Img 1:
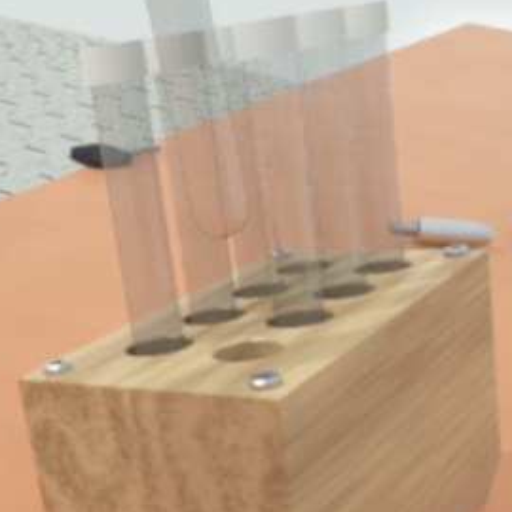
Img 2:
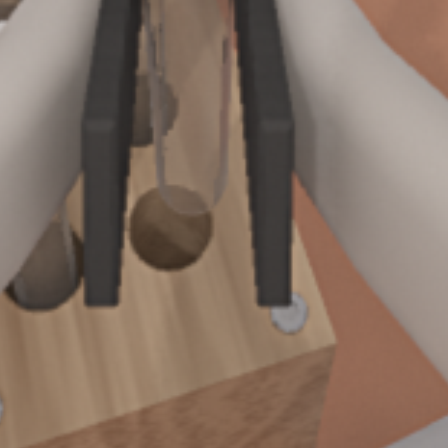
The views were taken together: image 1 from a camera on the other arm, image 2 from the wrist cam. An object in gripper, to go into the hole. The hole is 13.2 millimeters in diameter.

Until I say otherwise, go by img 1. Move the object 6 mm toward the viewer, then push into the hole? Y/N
No. That move goes the wrong way. Tilt the object's rear end 4° to the right and 3° away from the viewer, pivoting on its leading end. Move the object 6 mm away from the viewer. Then slide it straight in.

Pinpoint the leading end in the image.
x=226, y=236

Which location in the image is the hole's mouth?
x=248, y=349

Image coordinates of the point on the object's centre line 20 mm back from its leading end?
x=202, y=120

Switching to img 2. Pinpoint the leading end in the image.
x=192, y=188

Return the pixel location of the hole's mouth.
x=169, y=225

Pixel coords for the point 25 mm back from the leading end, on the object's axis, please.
x=190, y=113

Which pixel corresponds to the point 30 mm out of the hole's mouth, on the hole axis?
x=166, y=129

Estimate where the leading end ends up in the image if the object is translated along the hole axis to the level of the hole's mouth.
x=192, y=256

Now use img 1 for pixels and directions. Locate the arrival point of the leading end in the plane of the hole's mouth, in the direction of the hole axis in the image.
x=242, y=359

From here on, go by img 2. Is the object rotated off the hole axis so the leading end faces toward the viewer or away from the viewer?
Away

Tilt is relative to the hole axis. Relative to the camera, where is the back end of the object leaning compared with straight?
Toward the camera
